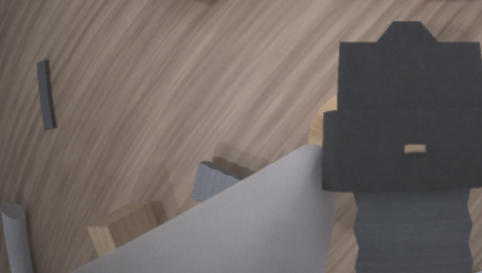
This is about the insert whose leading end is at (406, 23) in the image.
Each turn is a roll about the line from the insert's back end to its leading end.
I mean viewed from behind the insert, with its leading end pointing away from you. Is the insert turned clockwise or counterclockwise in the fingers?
clockwise
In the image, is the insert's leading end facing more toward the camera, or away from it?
away
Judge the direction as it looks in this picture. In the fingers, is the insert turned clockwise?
yes
